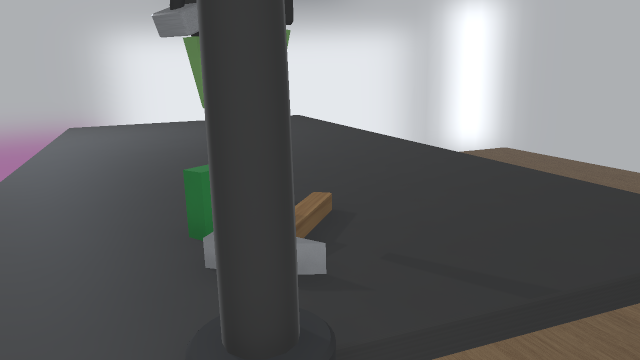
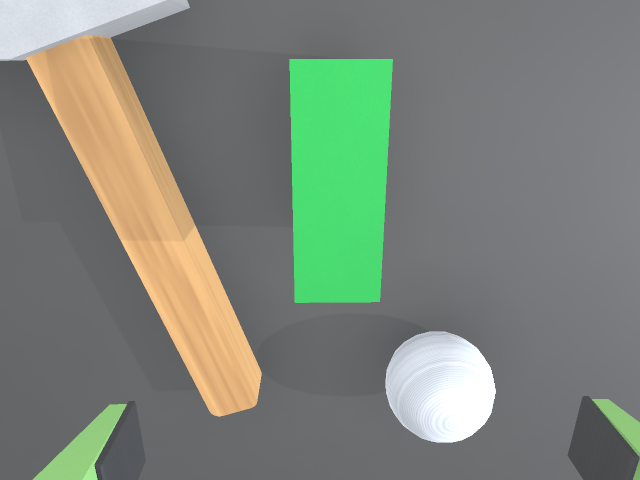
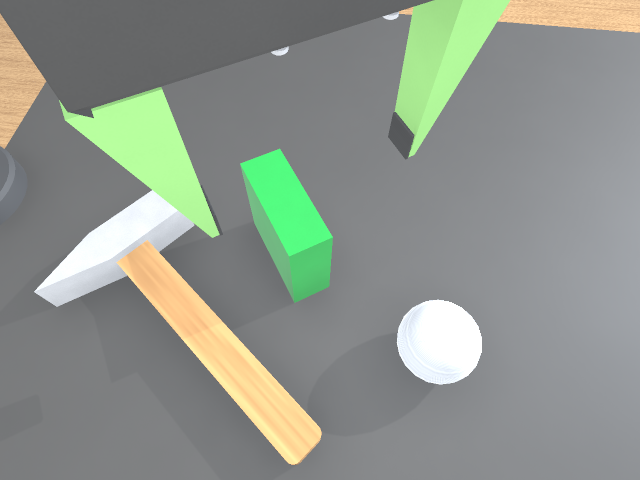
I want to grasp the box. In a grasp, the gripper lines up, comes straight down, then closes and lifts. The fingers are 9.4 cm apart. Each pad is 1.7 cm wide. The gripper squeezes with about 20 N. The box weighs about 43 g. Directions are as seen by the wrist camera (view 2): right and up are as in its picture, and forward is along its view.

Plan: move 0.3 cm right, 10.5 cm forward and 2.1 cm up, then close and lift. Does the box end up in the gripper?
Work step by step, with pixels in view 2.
Open fingertips: (240, 284) and (451, 283)
Their height above the table: 3.1 cm
Way in: clear.
Between the pads: nothing. They close 0.8 cm to the side of it.
Answer: No.
